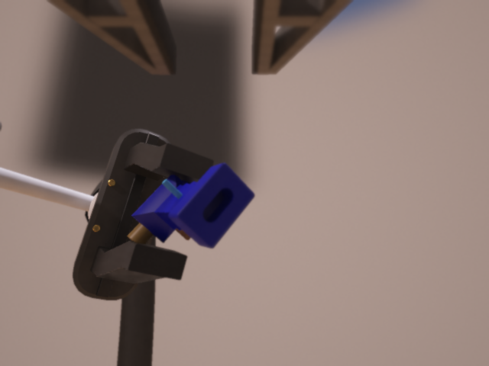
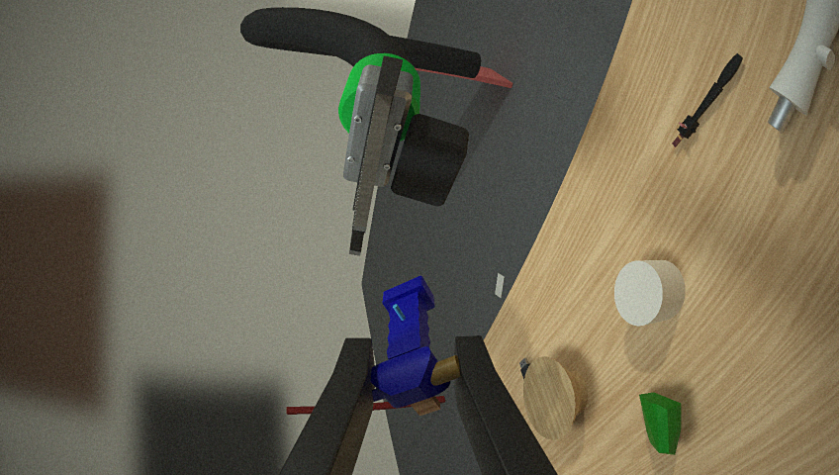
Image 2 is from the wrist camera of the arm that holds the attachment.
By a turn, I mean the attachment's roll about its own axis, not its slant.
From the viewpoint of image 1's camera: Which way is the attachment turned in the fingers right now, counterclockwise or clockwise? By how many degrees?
clockwise, 26°
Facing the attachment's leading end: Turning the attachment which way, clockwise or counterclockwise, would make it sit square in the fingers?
counterclockwise
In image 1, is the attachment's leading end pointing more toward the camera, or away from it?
toward
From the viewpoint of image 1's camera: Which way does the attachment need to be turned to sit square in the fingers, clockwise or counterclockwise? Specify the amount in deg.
counterclockwise, 26°
